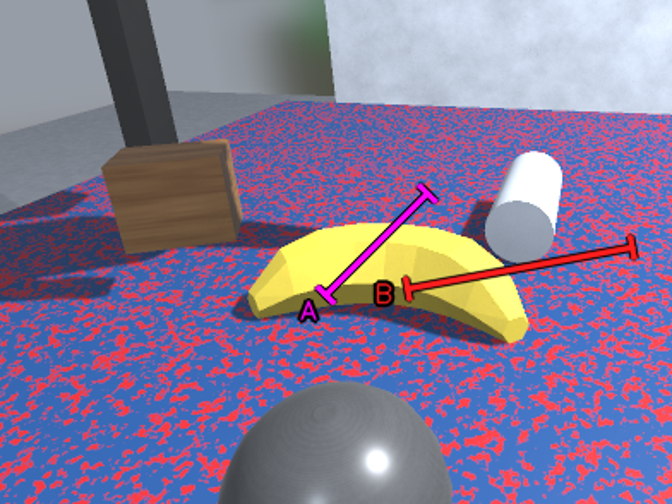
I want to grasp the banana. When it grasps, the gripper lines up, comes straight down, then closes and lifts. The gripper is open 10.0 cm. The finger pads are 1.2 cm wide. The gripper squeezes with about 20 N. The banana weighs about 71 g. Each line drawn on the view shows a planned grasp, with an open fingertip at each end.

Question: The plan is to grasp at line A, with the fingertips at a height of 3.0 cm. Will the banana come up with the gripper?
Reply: No
